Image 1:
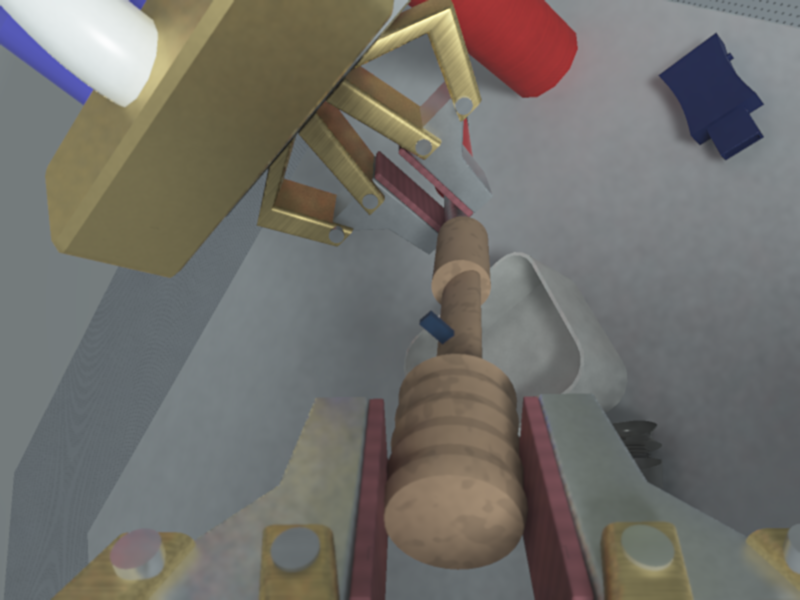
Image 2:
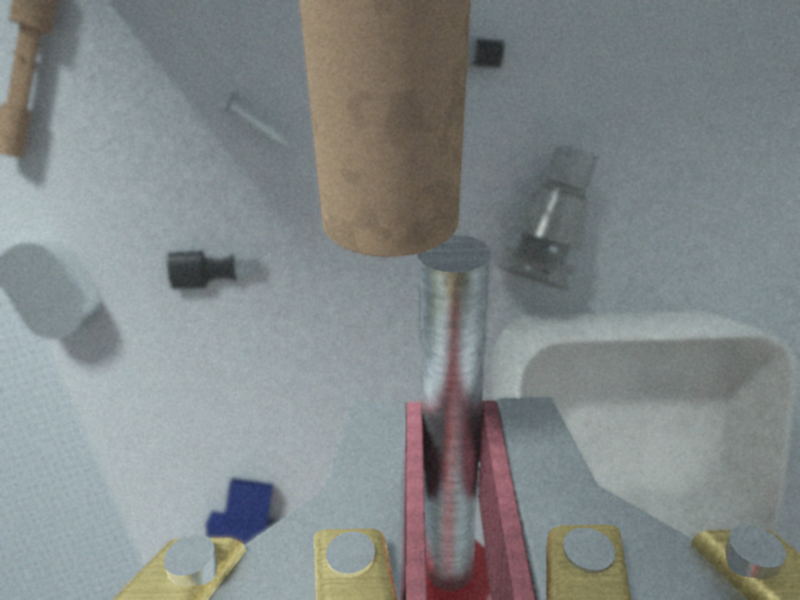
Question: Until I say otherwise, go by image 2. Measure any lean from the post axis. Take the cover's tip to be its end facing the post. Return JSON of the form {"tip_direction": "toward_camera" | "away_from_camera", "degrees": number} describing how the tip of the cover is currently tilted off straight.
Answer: {"tip_direction": "away_from_camera", "degrees": 2}
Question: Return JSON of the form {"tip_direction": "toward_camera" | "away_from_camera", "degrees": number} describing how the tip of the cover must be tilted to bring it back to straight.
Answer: {"tip_direction": "toward_camera", "degrees": 2}
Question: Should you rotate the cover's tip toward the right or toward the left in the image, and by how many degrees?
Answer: Toward the right, 2°
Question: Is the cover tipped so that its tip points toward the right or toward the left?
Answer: Its tip points toward the left.
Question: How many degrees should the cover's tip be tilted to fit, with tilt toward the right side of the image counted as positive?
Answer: 2°
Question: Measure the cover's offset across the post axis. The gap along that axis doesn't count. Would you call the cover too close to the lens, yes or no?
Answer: Yes
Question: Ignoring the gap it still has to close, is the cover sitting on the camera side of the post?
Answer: Yes
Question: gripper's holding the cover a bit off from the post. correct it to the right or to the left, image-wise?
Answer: to the right
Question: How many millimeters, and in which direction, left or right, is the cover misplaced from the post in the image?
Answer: 6 mm, left
